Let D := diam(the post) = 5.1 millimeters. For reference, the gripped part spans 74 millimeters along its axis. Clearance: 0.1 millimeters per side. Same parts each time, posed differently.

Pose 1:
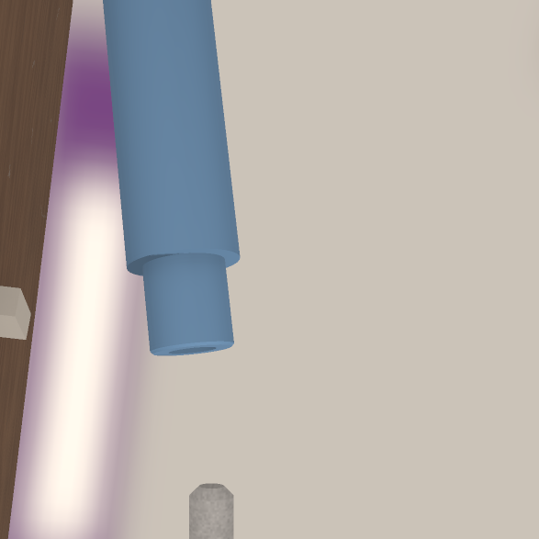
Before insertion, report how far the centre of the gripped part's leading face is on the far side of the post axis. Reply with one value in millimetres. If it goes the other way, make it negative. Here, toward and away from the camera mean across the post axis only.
-3.4
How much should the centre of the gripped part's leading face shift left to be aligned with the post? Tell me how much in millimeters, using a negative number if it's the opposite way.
-2.2
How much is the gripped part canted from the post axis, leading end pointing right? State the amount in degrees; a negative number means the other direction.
+6
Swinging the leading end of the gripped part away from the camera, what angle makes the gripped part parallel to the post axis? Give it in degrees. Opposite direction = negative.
+6

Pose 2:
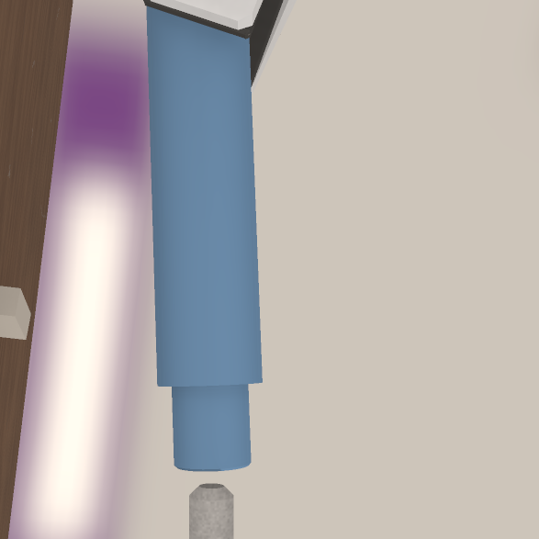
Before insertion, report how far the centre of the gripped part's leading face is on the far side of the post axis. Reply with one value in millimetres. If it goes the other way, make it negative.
+3.6
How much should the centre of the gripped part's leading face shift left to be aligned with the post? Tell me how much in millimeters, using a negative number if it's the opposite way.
+0.1
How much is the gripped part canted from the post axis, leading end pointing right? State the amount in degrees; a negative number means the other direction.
+2
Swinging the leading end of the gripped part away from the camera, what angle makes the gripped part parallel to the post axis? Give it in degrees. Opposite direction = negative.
+1
